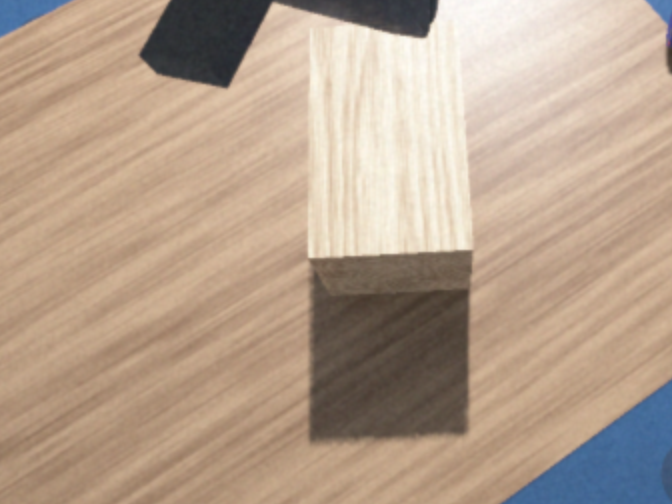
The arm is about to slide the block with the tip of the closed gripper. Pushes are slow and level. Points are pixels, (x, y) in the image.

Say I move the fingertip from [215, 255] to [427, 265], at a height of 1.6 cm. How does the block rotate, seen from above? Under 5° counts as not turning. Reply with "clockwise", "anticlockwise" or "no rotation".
anticlockwise

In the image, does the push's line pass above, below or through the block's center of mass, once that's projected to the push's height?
Below it

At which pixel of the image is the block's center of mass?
[392, 161]
